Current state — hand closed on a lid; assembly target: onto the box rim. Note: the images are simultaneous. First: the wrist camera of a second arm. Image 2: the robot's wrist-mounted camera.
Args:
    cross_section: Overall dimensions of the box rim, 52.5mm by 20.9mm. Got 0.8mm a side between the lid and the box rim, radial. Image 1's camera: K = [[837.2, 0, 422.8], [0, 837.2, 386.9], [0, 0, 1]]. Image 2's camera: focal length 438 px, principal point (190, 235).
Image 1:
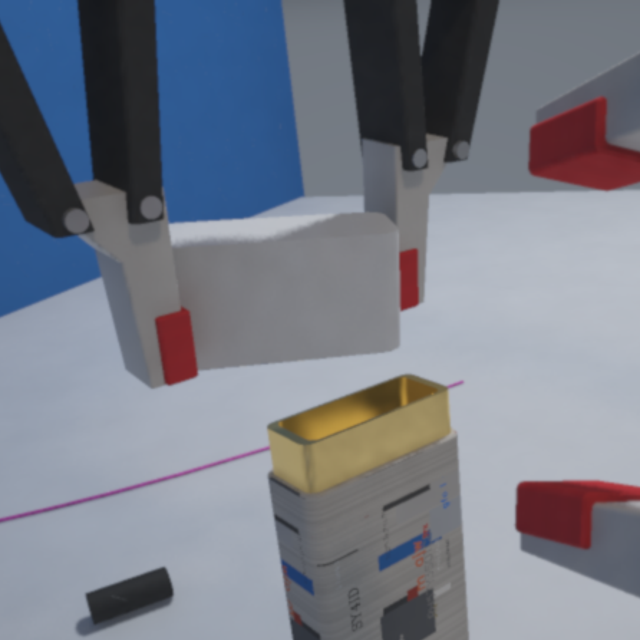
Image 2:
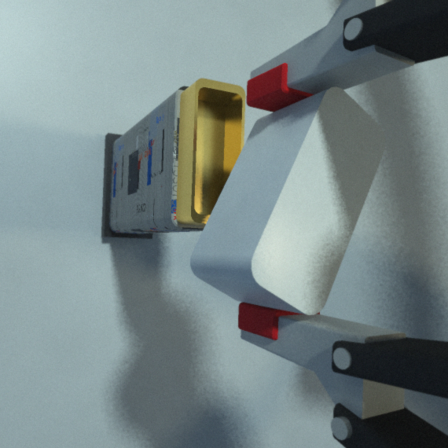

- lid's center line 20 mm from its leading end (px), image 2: (297, 201)

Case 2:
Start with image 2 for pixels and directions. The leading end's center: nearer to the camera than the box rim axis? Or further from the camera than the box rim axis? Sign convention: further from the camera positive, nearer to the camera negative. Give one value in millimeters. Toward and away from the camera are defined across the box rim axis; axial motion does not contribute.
-6.3

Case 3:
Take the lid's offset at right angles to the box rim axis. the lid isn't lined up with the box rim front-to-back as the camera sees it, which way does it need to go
back, away from the camera
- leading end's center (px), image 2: (254, 207)
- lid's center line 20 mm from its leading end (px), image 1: (279, 269)
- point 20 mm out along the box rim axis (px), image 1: (354, 339)
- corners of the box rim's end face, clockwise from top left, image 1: (262, 425), (407, 372), (453, 388), (304, 447)
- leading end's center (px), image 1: (285, 344)
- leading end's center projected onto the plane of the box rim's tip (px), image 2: (217, 211)
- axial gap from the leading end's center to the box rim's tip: 24.7 mm
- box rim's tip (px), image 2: (219, 152)
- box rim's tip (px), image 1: (360, 406)
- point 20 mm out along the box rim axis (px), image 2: (247, 141)

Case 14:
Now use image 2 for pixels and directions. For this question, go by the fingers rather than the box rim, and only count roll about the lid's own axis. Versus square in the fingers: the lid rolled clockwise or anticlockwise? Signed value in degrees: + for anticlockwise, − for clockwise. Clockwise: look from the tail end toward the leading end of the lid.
-27
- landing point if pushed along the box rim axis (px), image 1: (297, 431)

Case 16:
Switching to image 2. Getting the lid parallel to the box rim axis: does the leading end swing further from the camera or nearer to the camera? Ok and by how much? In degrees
further, 4°

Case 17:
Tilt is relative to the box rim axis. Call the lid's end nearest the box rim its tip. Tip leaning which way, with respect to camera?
Toward the camera.

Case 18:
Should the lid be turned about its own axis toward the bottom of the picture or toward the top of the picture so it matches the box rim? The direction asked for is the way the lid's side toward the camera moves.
down

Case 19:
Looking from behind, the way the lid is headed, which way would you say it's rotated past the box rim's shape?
Clockwise.
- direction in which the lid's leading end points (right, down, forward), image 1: [0.01, 0.91, 0.40]
